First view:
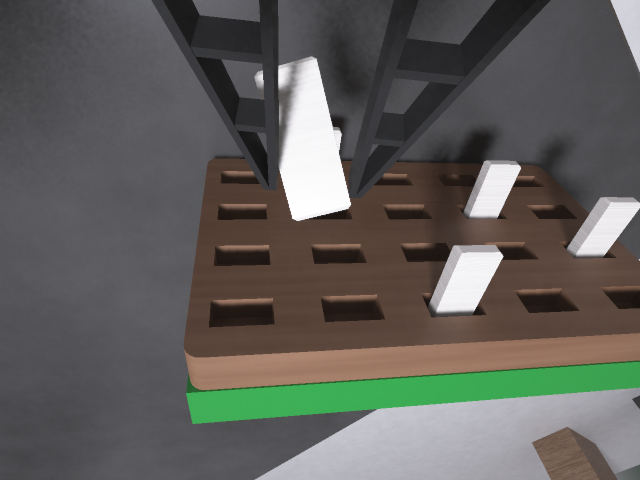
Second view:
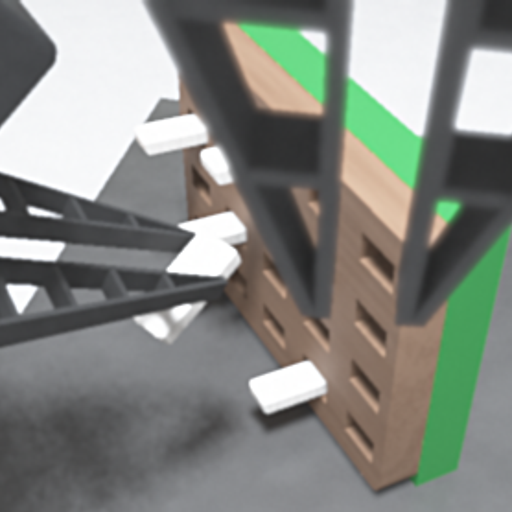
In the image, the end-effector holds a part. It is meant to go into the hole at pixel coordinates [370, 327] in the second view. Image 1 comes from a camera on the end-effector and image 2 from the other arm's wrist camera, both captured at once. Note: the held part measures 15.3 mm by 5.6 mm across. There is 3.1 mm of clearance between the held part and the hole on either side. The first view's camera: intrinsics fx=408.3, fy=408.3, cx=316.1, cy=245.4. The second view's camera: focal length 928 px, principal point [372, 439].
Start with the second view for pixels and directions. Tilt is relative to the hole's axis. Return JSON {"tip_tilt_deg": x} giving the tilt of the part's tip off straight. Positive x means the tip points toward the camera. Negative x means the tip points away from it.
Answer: {"tip_tilt_deg": 8}
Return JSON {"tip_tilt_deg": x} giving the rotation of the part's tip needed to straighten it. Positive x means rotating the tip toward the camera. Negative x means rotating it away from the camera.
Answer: {"tip_tilt_deg": -8}
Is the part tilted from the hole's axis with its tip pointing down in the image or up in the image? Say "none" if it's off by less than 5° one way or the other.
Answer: Up
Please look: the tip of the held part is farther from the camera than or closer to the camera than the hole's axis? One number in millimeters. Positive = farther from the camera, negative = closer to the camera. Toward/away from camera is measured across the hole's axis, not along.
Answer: -7.4
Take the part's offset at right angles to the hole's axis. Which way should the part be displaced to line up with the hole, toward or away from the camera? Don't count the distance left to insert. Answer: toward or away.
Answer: away
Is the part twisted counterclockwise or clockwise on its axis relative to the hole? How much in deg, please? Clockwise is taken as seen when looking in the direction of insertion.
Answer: Clockwise, 9°
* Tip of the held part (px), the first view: [323, 213]
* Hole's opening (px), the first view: [242, 255]
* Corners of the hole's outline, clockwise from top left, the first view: [215, 245], [269, 245], [270, 264], [213, 266]
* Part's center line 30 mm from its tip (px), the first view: [293, 96]
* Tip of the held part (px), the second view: [222, 244]
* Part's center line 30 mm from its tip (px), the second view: [163, 313]
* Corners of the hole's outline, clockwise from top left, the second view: [356, 298], [387, 332], [384, 357], [354, 323]
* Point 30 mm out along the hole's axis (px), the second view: [297, 351]
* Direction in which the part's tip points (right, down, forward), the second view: [0.62, -0.78, 0.14]
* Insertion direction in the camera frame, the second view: [0.86, -0.33, 0.40]
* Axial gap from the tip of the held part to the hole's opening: 46.9 mm
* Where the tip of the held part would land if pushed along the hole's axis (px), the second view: [346, 211]
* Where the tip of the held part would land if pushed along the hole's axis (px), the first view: [308, 325]
